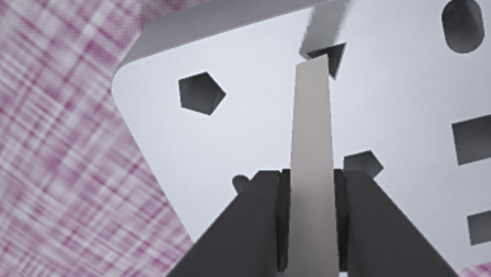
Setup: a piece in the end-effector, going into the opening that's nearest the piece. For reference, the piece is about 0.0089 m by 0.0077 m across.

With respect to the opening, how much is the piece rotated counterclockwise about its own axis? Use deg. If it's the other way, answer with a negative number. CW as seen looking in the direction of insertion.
5

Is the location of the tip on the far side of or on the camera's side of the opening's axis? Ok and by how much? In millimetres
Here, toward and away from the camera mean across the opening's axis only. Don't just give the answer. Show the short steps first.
Tip at [315, 66], opening at [328, 59]
Gap along the axis ≈ 3.0 mm
Pushed straight in, it lands at [315, 61]
Its miss has a component of 2.4 px away from the camera
Scale that way ≈ 3.31 px/mm
Offset = 2.4 / 3.31 = 0.7 mm
=> 0.7 mm to the far side
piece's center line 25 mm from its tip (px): [315, 115]
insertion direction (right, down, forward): [-0.01, -0.56, 0.83]
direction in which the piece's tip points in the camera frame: [-0.01, -0.56, 0.83]
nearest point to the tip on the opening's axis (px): [328, 63]
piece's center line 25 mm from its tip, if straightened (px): [315, 115]
